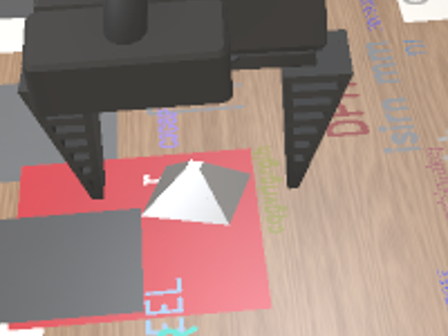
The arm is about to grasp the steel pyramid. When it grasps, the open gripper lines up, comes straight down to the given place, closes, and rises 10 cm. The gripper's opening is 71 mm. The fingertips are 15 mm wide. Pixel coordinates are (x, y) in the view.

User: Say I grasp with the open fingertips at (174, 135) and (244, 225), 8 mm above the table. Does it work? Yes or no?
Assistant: No
